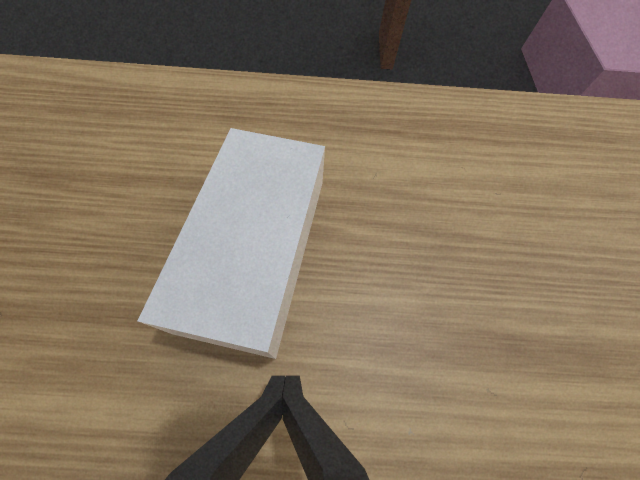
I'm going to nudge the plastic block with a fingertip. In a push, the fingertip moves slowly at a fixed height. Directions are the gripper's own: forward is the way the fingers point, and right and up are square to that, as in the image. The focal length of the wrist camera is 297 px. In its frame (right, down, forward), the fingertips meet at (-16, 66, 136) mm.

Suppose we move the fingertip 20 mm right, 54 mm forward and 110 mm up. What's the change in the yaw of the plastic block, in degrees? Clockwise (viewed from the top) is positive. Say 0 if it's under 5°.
0

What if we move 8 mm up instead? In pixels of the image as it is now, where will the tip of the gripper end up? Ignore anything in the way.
(285, 368)

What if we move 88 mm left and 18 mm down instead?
(85, 428)
